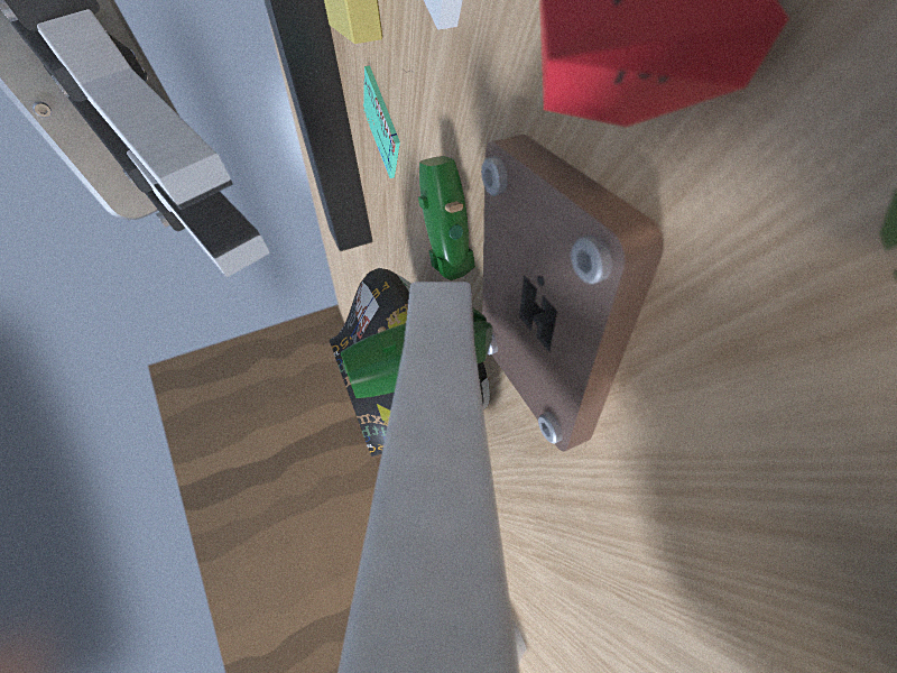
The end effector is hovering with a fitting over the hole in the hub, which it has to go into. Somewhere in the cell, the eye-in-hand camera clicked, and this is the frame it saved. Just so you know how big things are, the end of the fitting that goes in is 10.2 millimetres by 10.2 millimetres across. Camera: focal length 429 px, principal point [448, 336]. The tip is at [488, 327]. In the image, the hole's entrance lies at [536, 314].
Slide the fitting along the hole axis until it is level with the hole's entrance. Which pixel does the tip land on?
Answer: [505, 321]

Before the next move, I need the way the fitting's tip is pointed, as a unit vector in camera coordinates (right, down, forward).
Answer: [0.91, -0.31, 0.26]

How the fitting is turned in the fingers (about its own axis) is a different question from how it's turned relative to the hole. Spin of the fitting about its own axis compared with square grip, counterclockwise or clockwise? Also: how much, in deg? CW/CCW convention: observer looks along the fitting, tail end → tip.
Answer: 6° counterclockwise

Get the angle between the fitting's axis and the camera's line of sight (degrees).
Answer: 69

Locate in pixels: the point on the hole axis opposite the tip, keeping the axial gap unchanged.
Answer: [516, 321]

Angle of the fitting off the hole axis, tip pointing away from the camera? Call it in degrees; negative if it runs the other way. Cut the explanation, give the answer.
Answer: 1

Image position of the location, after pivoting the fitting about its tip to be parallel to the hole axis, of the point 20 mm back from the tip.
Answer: [409, 356]

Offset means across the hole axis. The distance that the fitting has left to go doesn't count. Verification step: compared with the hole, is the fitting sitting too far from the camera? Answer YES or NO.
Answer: YES

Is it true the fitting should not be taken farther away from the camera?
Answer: Yes

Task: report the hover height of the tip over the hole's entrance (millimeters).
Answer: 4.7

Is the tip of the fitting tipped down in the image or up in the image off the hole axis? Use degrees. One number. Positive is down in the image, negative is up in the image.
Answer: 1
